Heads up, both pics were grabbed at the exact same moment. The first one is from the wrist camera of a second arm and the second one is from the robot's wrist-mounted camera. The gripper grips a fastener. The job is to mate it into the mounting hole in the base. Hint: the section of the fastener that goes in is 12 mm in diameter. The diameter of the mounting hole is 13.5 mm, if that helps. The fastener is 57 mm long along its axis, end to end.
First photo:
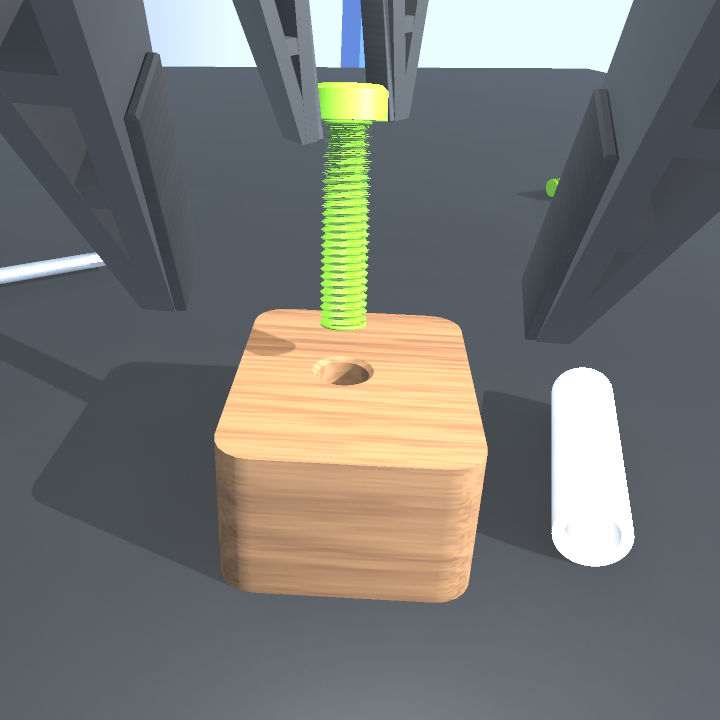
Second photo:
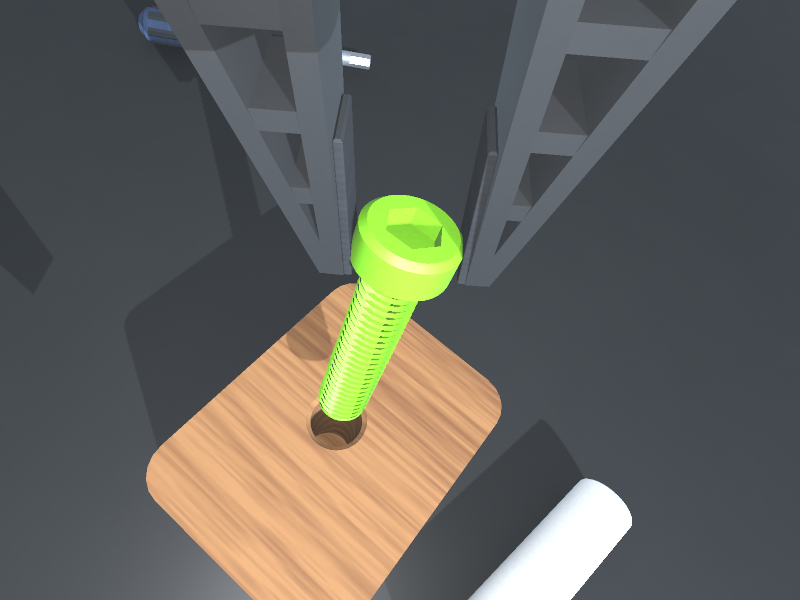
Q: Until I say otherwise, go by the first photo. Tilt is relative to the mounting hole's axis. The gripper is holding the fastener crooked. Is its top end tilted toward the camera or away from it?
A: away

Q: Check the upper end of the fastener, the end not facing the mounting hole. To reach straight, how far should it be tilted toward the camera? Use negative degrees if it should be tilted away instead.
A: 12°

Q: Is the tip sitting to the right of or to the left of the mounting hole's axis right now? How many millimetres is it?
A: 0 mm

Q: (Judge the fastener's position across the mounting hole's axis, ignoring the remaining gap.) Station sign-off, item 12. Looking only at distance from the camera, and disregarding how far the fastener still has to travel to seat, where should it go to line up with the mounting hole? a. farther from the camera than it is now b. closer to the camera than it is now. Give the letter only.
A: b

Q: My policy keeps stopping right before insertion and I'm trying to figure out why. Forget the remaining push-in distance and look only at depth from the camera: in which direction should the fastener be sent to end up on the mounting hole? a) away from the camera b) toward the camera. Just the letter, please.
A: b
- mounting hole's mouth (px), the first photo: (343, 370)
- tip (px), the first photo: (343, 325)
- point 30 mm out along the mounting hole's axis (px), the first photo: (347, 260)
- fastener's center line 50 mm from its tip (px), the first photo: (347, 118)
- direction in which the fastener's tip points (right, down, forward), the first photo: [-0.02, 0.96, 0.26]
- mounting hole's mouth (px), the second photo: (336, 419)
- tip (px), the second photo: (341, 400)
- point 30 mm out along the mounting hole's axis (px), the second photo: (348, 375)
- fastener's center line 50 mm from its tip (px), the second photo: (401, 258)
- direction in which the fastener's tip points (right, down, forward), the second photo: [-0.29, 0.63, 0.72]
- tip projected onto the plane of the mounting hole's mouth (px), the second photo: (337, 416)
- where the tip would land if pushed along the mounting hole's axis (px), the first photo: (341, 368)

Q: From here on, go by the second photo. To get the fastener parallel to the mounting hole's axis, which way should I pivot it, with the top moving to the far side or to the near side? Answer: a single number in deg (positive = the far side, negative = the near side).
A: -11

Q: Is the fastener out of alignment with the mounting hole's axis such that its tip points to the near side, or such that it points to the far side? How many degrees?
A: near side, 11°
